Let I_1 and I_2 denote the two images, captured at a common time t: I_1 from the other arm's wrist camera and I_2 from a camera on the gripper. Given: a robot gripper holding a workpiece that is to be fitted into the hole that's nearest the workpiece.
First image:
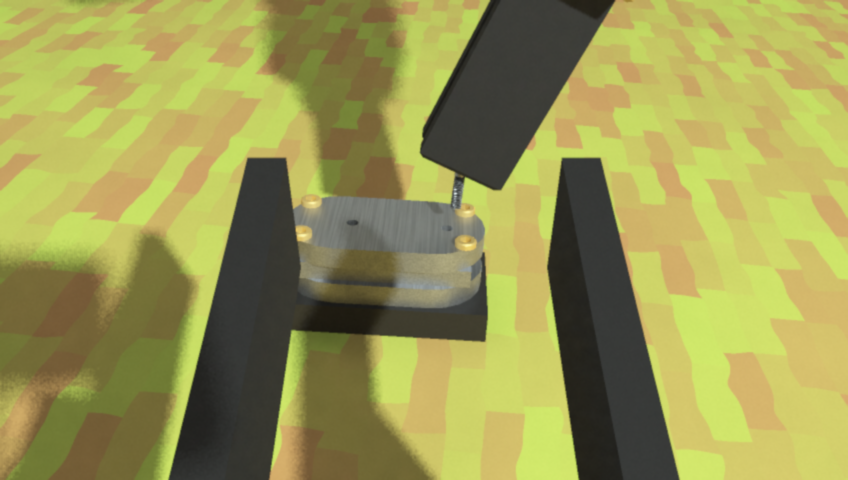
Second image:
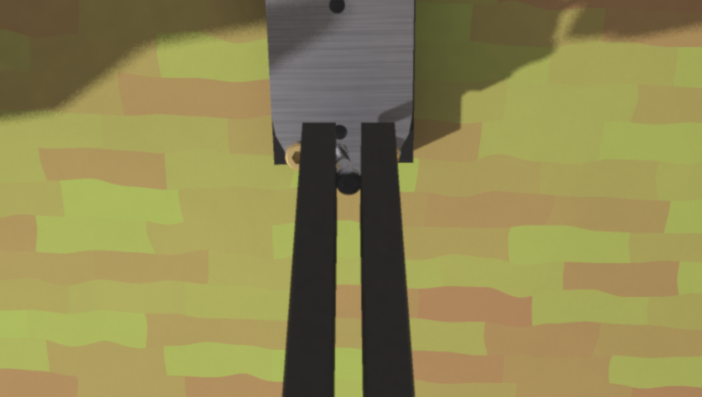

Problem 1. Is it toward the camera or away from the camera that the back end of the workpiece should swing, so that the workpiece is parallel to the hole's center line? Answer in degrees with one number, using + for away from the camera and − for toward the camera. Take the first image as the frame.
-6
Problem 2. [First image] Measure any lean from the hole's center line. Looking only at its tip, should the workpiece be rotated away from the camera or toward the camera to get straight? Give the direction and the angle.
Away from the camera, 6°
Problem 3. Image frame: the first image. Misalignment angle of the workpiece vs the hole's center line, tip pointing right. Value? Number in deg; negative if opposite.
-4
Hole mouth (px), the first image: (447, 228)
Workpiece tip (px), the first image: (455, 207)
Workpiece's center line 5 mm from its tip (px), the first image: (457, 190)
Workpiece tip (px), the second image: (339, 149)
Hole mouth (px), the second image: (339, 132)
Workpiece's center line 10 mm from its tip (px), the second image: (344, 167)
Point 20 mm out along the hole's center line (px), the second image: (338, 160)
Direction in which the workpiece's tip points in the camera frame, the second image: [-0.11, -0.39, 0.91]
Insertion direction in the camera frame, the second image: [0.00, -0.33, 0.94]
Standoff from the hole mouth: 6.5 mm
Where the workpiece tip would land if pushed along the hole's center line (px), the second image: (339, 140)
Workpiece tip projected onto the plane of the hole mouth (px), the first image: (453, 228)
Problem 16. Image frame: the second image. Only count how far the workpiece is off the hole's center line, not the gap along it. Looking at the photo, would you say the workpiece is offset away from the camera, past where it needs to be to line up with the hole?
Yes
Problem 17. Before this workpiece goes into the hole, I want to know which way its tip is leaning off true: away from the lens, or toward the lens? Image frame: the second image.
Toward the lens
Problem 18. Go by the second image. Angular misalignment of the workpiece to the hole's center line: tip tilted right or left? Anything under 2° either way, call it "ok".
Left
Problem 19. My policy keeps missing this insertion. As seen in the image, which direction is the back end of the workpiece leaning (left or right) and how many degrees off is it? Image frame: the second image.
Right, 6 degrees
